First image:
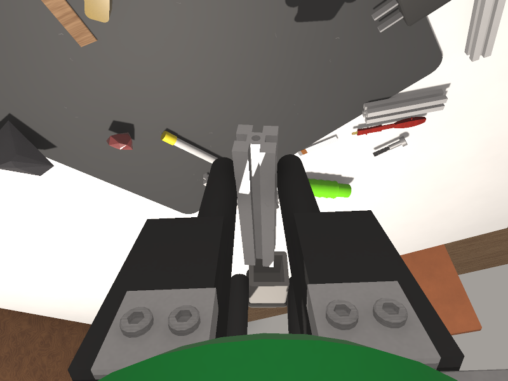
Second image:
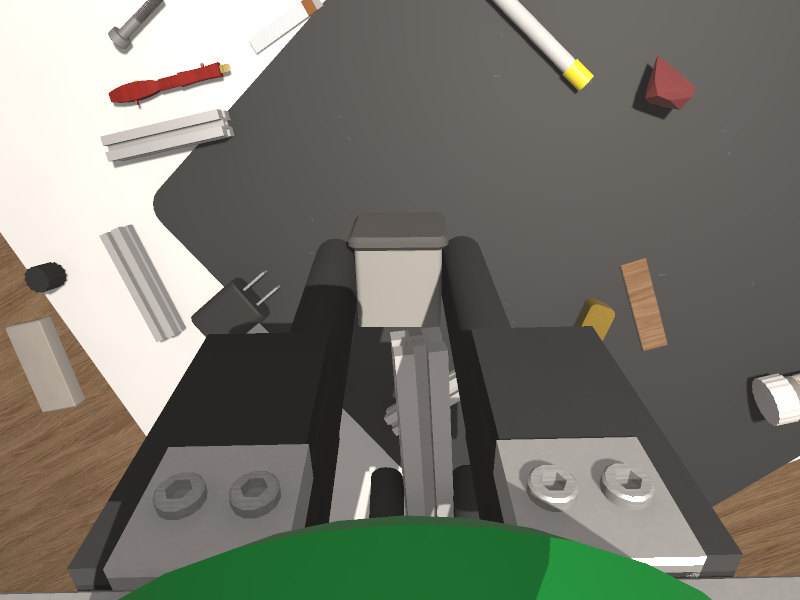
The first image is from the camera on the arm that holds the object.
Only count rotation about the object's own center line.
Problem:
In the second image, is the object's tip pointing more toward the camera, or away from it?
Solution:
toward
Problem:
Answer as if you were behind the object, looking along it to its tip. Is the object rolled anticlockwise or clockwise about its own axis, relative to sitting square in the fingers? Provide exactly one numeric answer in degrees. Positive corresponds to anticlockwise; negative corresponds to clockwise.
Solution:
-8
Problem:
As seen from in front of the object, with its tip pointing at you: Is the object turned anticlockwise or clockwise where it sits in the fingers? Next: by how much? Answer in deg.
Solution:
8° anticlockwise
